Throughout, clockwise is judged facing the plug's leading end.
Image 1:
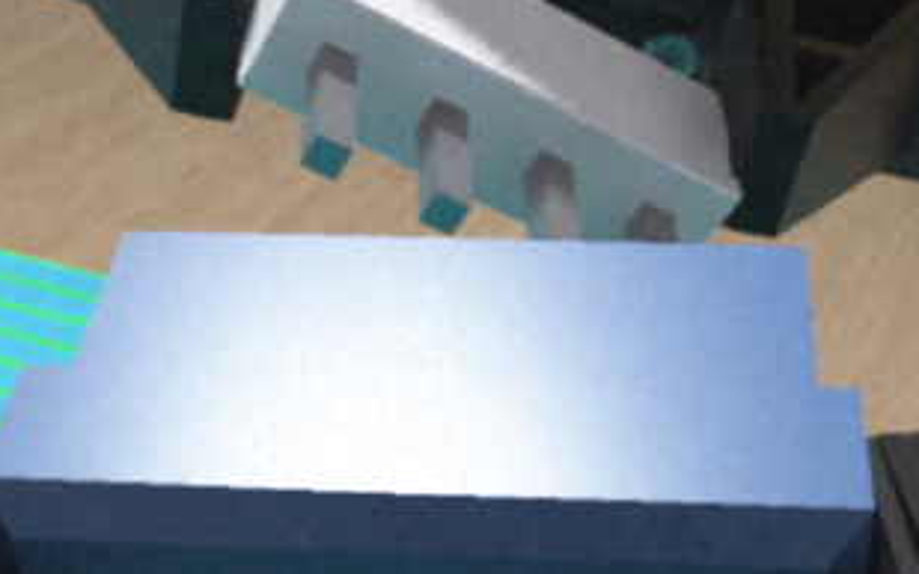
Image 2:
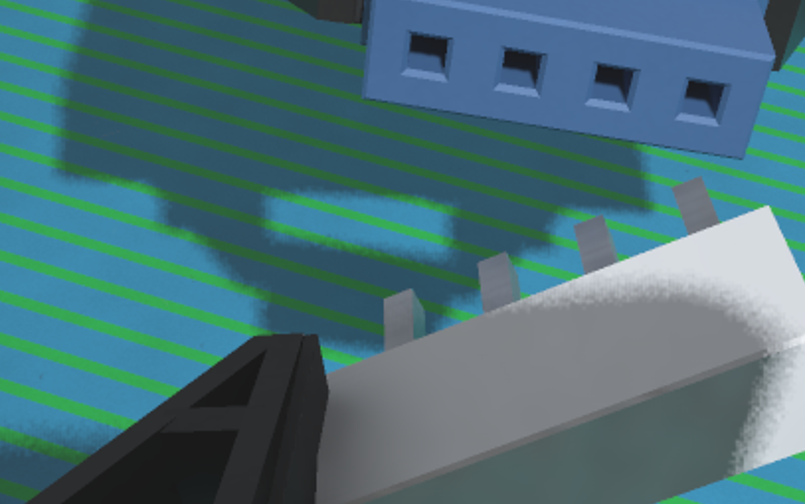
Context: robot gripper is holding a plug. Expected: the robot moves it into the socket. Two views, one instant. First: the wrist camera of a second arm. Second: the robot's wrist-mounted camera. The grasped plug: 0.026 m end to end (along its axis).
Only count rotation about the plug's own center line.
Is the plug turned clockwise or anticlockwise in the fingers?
Clockwise

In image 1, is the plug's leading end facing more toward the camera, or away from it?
Toward
